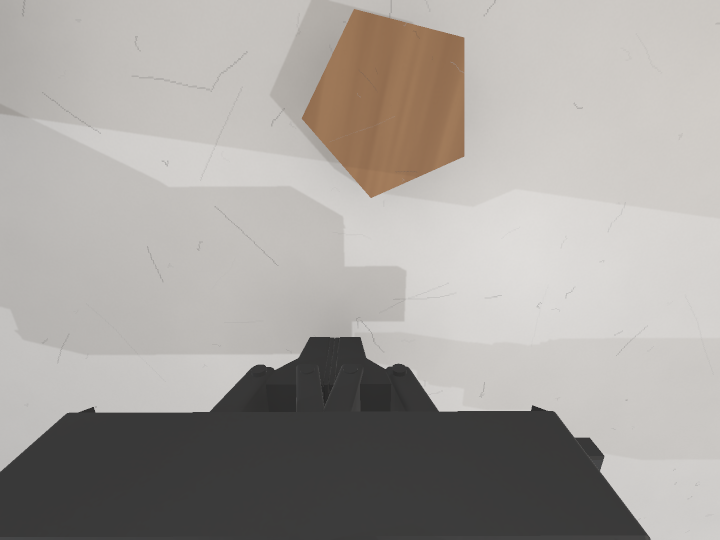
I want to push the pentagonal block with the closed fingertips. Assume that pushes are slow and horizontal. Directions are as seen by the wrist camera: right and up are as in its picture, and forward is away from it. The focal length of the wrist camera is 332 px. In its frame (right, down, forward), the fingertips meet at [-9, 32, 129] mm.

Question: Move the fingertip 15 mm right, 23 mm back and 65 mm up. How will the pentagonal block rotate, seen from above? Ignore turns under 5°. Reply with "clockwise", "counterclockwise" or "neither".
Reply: neither
